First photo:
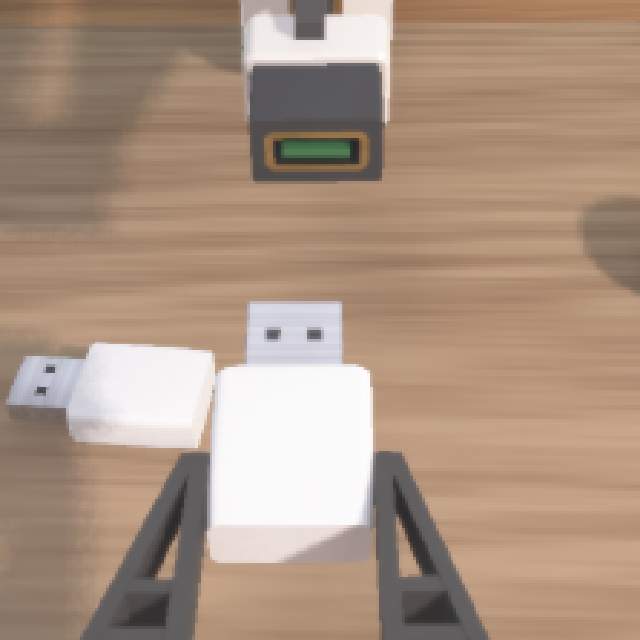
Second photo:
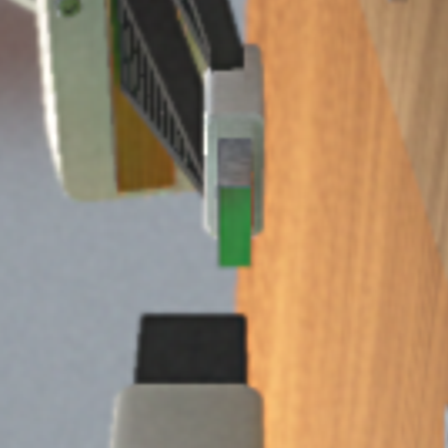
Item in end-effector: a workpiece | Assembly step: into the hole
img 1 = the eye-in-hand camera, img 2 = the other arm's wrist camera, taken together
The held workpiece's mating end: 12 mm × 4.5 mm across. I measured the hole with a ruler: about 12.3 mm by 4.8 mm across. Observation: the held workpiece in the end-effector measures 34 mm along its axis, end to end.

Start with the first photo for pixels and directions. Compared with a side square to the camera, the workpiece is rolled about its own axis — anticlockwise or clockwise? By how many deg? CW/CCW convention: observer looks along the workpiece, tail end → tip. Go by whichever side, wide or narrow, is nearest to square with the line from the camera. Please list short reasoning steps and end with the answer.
Across its tip, its midline runs from x=248, y=313 to x=341, y=312
Square to the camera, that would run from x=248, y=311 to x=341, y=313
So it's rolled about 2° anticlockwise
Answer: anticlockwise, 2°

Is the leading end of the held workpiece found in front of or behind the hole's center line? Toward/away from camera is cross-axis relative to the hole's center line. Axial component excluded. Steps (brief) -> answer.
The first photo: tip at x=295, y=312, hole at x=316, y=151
The second photo: tip at x=235, y=228, hole at x=195, y=384
Let g be the gap along the axis, d the offset away from the first photo's camera, and s the offset to the right in the first photo
s ≈ -2.6 mm
In the first photo it looks 20.7 mm out along the axis: 0.64 g + 0.77 d + 0.01 s = 20.7
In the second photo it looks 4.1 mm across the axis (right is positive): 1.0 d + 0.08 s = 4.1
Solving: g = 27.2 mm, d = 4.3 mm
Answer: behind

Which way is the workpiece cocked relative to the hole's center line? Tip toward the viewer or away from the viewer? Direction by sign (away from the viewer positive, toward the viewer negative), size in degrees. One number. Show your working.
If it were straight, the workpiece would be seen about 47° from end-on
It's seen about 47° from end-on
Its tail end leans 47 - 47 = 0°
Answer: 0

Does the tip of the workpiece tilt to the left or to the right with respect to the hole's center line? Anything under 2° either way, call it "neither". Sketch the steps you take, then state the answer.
Tip at x=295, y=312
30 mm back along its center line: x=291, y=511
If it were straight, that would be at x=291, y=511
The difference has a component of 0.0 px to the left
At about 8.99 px/mm, that's 0.0 / 8.99 = 0.0 mm
Its tail end leans asin(0.0 / 30) = 0° that way
Answer: neither
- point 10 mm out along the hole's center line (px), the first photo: x=316, y=198
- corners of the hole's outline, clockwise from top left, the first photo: x=272, y=138, x=360, y=137, x=359, y=164, x=273, y=164
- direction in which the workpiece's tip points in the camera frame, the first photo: [0.00, -0.73, 0.69]
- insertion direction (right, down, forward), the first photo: [0.00, -0.73, 0.69]
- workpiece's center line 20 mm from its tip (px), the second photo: x=235, y=149
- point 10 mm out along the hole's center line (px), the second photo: x=197, y=329
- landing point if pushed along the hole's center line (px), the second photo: x=234, y=364
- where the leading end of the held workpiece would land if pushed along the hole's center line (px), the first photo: x=298, y=174
